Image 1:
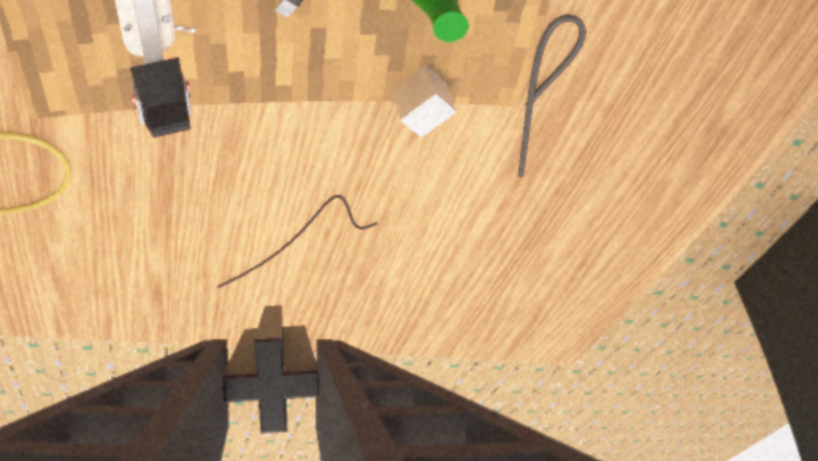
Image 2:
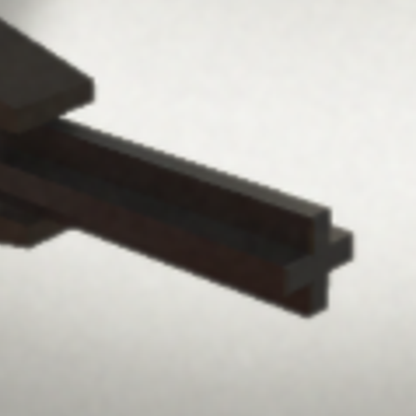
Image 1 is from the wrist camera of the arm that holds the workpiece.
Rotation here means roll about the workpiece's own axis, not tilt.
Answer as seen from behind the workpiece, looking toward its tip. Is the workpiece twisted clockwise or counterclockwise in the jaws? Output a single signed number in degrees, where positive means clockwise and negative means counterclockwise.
-4
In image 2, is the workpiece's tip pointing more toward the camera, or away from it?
toward
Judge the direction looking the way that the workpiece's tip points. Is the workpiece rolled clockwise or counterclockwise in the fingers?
counterclockwise
